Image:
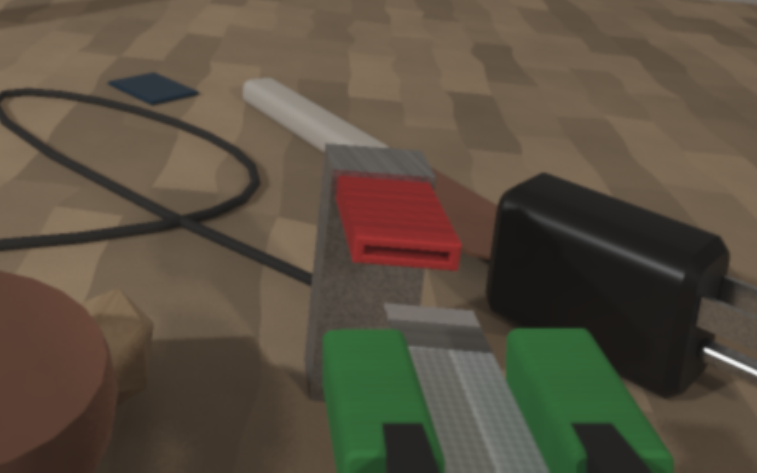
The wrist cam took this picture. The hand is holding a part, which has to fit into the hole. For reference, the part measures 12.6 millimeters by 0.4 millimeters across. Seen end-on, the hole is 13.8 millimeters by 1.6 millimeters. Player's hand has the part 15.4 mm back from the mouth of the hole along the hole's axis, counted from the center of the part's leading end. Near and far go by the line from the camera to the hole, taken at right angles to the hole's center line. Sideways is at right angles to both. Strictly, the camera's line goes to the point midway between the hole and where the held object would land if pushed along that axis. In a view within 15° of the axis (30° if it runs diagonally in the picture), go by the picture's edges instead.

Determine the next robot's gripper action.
It's lined up and straight, so slide it straight in.
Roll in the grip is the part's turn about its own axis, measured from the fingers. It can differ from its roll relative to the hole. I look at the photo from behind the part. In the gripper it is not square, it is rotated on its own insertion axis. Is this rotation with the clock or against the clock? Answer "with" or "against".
with
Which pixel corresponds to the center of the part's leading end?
[428, 308]
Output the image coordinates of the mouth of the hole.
[407, 254]
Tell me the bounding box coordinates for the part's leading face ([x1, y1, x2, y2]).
[384, 303, 472, 313]
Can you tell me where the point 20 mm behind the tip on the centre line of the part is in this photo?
[464, 399]
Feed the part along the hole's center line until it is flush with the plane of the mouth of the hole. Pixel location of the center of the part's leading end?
[407, 254]
